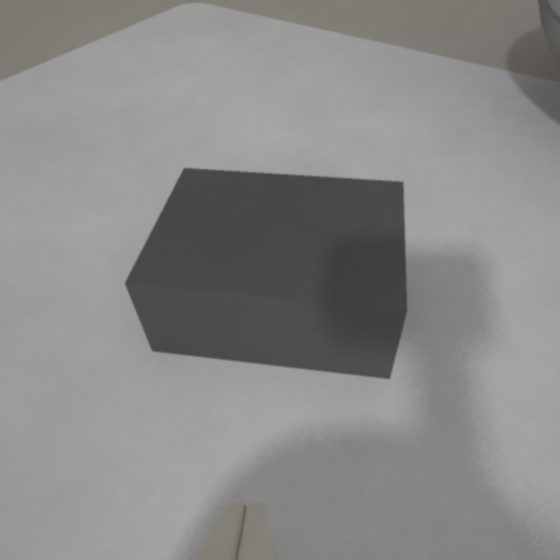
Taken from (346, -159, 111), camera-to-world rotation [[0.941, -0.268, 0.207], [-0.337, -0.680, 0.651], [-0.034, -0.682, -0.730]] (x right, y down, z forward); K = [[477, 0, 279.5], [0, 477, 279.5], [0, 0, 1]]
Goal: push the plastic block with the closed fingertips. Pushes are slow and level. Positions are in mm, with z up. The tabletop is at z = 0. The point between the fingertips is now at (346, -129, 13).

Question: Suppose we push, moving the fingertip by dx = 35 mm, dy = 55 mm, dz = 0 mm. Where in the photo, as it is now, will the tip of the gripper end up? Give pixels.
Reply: (309, 280)

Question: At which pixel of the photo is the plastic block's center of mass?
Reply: (279, 265)

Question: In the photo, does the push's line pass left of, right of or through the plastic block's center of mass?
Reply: Right of it

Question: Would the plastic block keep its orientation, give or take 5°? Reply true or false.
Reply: false
